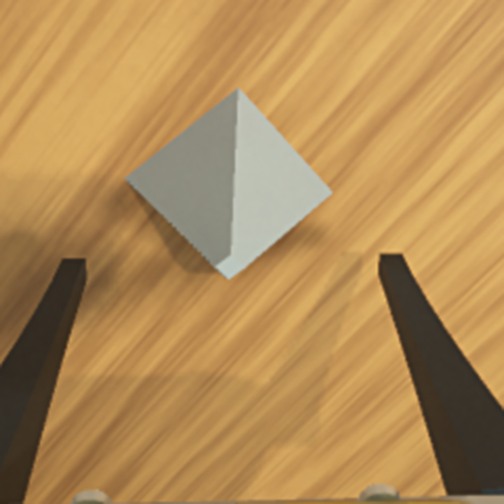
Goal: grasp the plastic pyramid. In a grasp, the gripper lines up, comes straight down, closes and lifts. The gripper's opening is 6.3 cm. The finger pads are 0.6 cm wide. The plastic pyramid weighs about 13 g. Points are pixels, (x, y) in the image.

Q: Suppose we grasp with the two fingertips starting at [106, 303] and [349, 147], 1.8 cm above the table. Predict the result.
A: It's held firmly, and lifts cleanly.
